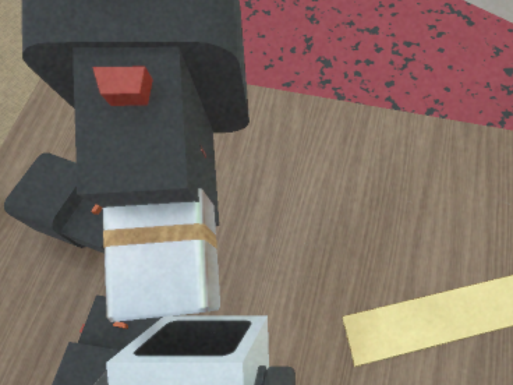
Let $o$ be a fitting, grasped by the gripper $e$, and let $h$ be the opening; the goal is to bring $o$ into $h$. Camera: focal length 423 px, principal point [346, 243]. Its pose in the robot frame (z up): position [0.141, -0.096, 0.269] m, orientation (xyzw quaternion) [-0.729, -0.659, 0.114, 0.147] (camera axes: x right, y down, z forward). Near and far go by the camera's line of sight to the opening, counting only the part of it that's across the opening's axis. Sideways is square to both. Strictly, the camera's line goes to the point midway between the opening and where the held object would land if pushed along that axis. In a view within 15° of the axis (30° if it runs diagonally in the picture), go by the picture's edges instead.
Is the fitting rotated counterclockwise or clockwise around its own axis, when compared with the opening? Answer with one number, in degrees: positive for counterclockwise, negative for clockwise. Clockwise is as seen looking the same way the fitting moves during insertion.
9.6
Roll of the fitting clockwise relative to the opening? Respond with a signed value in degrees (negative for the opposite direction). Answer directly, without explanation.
-9.6
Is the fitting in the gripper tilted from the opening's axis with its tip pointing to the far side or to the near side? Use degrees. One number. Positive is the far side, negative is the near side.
-17.4
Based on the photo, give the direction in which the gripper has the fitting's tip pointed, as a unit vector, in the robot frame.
[0.97, 0.00, -0.25]
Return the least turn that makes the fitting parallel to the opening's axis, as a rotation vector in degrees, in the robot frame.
[-1, 17, -5]
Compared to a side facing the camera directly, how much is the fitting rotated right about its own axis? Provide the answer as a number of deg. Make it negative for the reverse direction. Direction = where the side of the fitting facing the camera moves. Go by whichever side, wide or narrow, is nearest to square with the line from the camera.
-13.8
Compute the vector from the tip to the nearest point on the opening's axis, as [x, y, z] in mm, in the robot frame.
[-0.3, 5.5, -1.3]
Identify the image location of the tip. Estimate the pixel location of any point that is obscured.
[169, 315]
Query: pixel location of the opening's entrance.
[197, 336]
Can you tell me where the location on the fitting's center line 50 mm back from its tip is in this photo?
[158, 102]
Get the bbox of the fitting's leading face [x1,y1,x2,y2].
[106, 309, 219, 322]
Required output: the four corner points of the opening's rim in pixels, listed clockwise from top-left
[127, 356], [170, 320], [254, 320], [231, 356]
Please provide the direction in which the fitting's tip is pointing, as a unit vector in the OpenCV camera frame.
[0.10, 0.99, -0.11]
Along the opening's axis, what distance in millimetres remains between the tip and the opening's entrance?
6 mm
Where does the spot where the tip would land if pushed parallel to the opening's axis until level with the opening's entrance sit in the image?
[171, 339]
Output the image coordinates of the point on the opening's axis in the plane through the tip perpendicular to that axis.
[196, 312]
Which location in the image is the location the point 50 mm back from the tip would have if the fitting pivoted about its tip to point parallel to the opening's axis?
[152, 79]
